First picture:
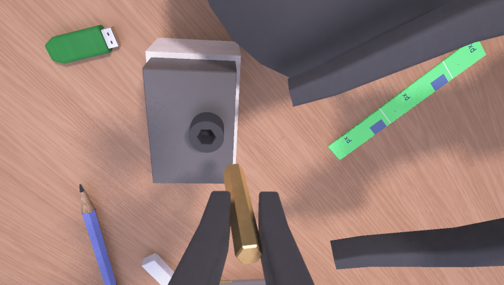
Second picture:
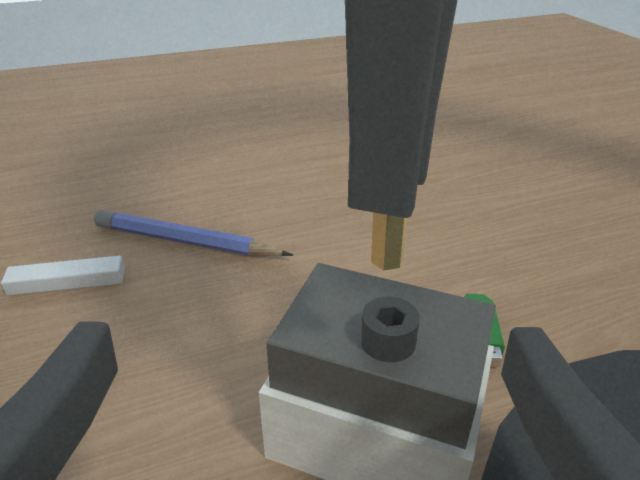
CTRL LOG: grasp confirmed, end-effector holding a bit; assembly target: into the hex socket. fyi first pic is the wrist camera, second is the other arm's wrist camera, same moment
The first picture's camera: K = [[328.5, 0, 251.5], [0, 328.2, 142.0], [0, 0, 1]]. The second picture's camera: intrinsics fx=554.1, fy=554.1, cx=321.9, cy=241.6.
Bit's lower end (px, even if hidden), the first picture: (233, 170)
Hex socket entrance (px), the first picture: (206, 137)
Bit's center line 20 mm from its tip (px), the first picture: (238, 200)
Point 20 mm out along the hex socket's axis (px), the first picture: (204, 157)
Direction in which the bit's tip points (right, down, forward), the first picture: [-0.16, -0.47, 0.87]
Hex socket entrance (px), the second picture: (390, 315)
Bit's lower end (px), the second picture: (387, 261)
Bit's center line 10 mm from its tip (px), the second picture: (389, 231)
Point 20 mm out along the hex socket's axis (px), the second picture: (396, 265)
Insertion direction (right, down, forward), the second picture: [0.00, 0.81, 0.58]
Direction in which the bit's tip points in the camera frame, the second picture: [0.02, 0.76, 0.65]
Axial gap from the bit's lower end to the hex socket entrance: 30.7 mm
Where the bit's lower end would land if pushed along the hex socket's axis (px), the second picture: (379, 343)
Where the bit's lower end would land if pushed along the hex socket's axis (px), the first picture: (231, 137)
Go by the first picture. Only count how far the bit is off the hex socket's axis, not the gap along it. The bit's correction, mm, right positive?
-12.8 mm
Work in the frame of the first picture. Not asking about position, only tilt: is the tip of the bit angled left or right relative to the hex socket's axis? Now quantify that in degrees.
5° left
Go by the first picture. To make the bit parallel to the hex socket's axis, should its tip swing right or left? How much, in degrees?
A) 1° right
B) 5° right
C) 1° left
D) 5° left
B
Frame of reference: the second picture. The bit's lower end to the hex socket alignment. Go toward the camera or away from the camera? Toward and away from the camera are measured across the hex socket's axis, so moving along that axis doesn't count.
Away
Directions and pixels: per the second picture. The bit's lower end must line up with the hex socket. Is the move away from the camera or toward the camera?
Away
